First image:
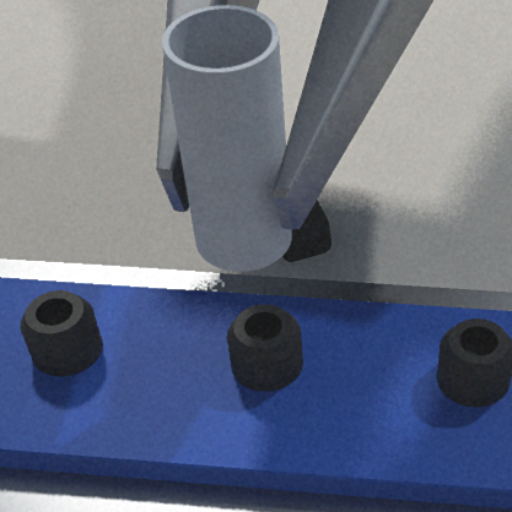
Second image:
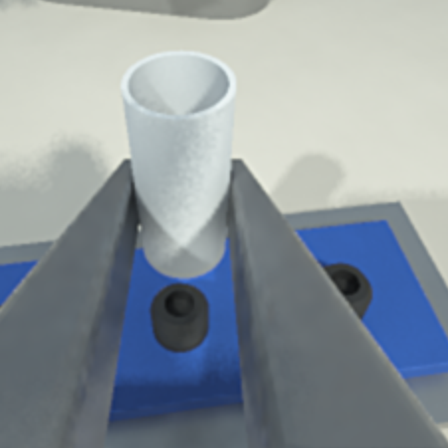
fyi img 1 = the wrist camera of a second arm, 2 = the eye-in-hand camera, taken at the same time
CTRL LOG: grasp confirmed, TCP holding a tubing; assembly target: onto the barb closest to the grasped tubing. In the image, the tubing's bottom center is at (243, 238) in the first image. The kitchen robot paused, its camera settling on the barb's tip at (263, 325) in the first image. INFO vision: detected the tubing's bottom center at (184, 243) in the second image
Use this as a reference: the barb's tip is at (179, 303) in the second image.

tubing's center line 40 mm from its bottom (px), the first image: (224, 71)
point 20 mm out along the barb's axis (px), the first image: (256, 263)
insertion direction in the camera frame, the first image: [0.02, 0.62, 0.78]
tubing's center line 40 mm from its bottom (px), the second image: (179, 112)
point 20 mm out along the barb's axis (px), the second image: (177, 263)
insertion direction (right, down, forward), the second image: [0.01, 0.68, 0.73]
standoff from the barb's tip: 28 mm
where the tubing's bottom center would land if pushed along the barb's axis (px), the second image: (186, 301)
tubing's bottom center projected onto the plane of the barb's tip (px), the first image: (254, 326)

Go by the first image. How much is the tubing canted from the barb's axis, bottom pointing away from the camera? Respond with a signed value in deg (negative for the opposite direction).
0
